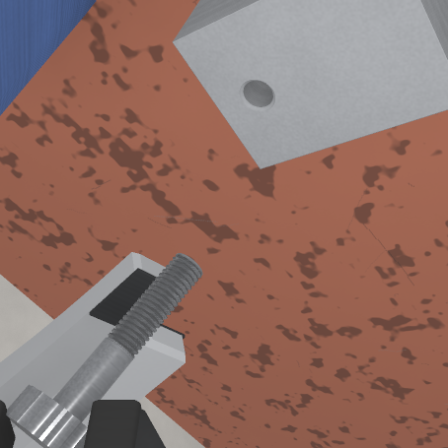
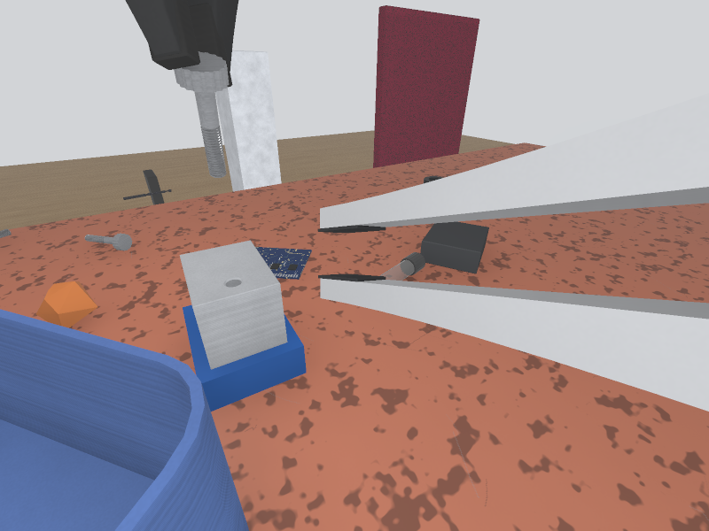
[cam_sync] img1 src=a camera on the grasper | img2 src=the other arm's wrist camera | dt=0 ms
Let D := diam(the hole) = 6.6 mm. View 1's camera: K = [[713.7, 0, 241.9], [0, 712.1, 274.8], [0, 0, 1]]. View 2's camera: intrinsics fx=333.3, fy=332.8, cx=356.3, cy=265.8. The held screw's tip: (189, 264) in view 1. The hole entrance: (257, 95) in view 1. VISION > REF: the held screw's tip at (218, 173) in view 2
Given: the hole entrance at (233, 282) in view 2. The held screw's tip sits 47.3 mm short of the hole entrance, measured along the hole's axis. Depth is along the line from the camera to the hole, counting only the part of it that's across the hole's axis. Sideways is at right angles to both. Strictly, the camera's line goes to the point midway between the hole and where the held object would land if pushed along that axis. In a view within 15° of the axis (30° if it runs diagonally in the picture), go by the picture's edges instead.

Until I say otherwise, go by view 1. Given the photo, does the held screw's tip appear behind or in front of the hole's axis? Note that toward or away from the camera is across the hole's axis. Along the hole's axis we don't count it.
Behind
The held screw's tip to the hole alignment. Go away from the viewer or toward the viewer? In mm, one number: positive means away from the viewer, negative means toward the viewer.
-1.6
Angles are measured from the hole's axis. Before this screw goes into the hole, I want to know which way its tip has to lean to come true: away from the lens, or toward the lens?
Away from the lens
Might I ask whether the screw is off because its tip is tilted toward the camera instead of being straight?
Yes
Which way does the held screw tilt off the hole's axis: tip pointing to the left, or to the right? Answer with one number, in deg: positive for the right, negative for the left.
13.9
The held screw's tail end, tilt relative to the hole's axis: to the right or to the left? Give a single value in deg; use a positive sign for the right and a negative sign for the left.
-13.9
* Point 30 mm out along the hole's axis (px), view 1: (213, 188)
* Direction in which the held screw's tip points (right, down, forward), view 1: [0.57, -0.73, 0.38]
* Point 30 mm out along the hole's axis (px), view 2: (220, 218)
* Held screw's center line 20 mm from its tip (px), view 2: (209, 121)
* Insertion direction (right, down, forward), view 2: [-0.01, 0.86, 0.50]
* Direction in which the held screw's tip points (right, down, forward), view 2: [-0.18, 0.63, 0.75]
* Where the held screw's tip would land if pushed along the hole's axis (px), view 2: (239, 280)
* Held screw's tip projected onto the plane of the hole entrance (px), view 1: (263, 105)
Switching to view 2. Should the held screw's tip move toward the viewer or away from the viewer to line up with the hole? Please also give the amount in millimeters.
Toward, 0.2 mm
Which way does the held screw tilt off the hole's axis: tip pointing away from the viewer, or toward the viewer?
Away
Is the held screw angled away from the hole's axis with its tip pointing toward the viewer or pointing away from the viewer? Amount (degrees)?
Away, 21.7°
